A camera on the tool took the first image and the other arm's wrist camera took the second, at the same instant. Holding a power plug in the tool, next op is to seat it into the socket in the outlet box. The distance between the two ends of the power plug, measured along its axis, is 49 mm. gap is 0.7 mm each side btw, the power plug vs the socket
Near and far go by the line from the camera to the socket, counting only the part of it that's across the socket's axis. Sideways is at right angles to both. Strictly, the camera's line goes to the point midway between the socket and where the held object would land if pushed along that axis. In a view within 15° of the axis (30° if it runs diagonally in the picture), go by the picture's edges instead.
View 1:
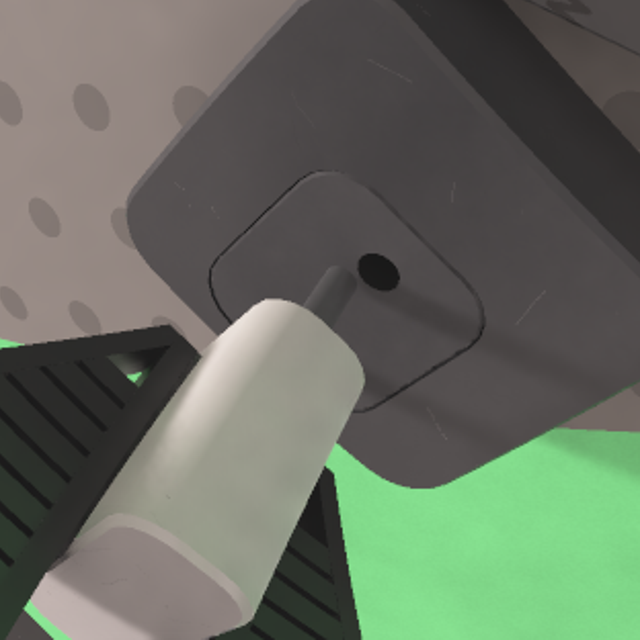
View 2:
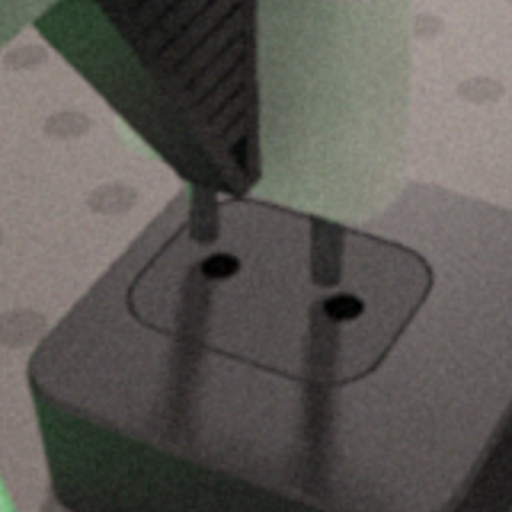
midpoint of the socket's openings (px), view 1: (336, 304)
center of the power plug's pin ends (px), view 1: (302, 310)
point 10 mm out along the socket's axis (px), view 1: (305, 353)
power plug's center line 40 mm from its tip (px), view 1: (158, 539)
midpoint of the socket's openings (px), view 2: (281, 286)
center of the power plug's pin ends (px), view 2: (265, 258)
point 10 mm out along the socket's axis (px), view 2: (277, 229)
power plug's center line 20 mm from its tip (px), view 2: (259, 139)
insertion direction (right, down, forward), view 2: [0.00, 0.70, 0.72]
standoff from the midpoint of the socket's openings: 1.7 mm
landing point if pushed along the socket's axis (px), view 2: (265, 267)
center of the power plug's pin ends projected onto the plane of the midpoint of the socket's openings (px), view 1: (307, 303)
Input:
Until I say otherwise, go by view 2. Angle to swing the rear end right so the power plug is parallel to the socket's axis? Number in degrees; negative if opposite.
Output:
-1
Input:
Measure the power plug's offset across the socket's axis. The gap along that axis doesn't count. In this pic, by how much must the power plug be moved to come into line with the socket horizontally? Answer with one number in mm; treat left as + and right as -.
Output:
-1.9 mm
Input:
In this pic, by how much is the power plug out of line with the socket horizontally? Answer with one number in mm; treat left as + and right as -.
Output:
+1.9 mm
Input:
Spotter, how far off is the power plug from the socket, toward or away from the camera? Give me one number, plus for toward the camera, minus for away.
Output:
-4.1 mm
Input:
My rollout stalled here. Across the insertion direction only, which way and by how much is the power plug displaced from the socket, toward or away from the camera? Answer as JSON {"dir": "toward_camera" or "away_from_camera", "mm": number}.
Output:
{"dir": "away_from_camera", "mm": 4.1}
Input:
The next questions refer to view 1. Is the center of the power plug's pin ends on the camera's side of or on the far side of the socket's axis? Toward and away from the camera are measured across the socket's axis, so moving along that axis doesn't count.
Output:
far side
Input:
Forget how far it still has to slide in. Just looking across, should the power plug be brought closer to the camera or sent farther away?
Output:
closer
